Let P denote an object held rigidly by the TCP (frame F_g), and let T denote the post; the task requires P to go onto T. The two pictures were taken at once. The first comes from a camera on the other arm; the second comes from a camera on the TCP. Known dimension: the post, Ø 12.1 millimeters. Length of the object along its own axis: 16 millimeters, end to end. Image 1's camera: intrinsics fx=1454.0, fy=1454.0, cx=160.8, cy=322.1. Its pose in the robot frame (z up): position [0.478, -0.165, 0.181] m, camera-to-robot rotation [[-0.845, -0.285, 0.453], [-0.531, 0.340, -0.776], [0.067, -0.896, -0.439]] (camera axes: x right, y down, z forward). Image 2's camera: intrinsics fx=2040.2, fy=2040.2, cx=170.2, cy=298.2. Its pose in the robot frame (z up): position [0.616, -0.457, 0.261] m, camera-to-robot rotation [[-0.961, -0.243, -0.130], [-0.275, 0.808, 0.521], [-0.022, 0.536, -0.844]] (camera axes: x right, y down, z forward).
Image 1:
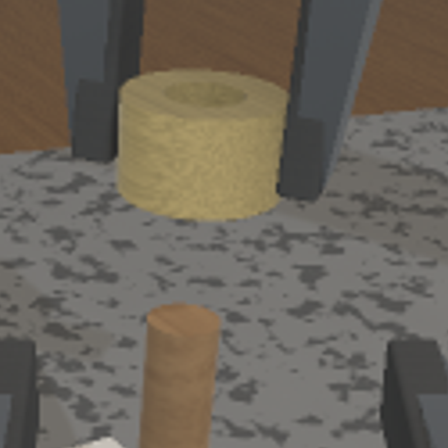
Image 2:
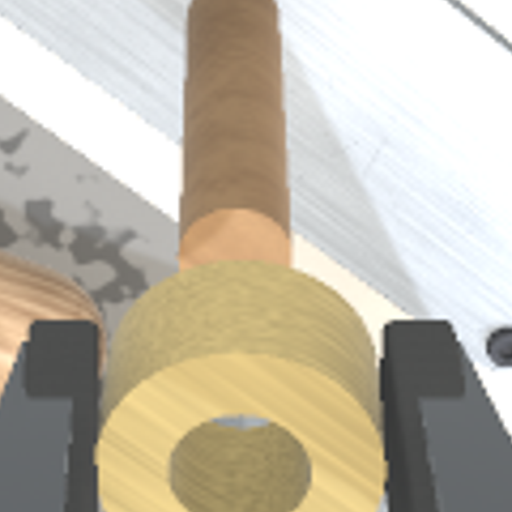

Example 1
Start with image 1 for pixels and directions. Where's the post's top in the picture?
(184, 319)

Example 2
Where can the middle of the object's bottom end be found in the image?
(199, 190)

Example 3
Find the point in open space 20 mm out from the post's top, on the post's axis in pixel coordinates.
(193, 205)

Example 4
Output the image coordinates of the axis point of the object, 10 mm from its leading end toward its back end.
(202, 129)

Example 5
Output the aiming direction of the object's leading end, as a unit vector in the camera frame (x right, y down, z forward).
[-0.04, 0.90, 0.44]

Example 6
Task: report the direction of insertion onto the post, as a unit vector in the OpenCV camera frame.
[-0.07, 0.90, 0.44]

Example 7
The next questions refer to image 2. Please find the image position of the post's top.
(235, 258)

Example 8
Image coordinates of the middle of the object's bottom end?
(242, 373)

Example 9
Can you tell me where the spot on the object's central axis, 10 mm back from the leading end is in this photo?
(240, 435)

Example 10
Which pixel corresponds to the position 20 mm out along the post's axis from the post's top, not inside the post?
(236, 365)

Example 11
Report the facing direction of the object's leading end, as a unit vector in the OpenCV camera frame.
[0.04, -0.54, 0.84]

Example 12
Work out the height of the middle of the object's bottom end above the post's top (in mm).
22

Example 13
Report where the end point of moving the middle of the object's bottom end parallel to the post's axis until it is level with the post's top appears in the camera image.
(240, 253)

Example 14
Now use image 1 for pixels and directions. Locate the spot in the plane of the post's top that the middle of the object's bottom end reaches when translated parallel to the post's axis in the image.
(188, 318)
